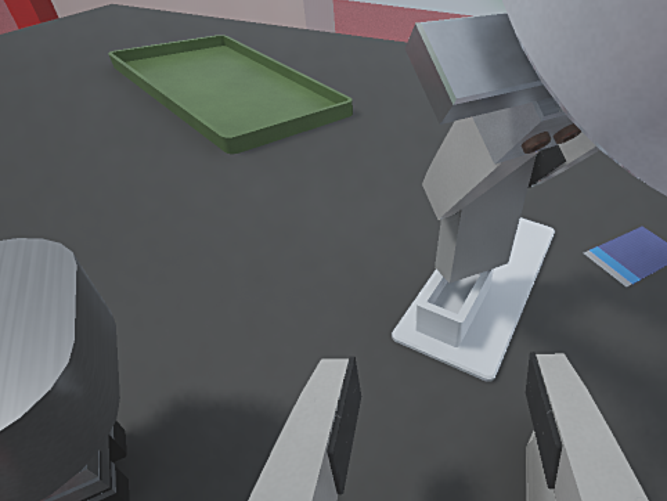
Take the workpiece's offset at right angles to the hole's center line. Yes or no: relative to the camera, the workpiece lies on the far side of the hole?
Yes
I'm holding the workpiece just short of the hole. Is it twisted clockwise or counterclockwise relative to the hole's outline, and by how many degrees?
Clockwise, 33 degrees.
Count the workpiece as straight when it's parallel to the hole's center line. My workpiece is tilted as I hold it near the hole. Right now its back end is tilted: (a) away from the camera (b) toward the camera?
a
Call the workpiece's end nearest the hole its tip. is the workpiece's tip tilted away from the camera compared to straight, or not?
no
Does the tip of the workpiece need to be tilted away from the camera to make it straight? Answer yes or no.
yes
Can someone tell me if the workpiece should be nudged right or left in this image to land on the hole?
It should be nudged left.
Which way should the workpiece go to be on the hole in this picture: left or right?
left
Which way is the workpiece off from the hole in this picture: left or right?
right
